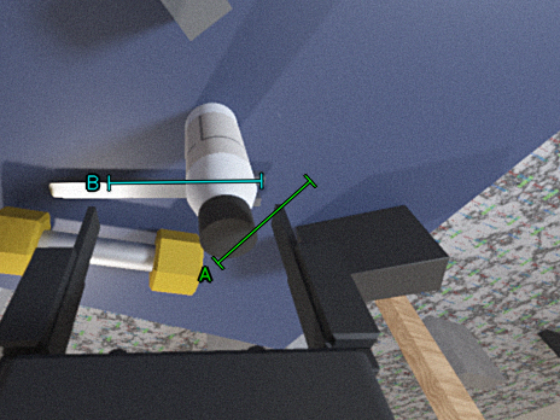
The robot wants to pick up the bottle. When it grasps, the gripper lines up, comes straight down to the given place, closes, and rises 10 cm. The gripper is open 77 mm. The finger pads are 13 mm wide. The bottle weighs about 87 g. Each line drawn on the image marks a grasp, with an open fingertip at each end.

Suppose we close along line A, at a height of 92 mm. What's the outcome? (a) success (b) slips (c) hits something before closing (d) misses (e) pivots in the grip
d
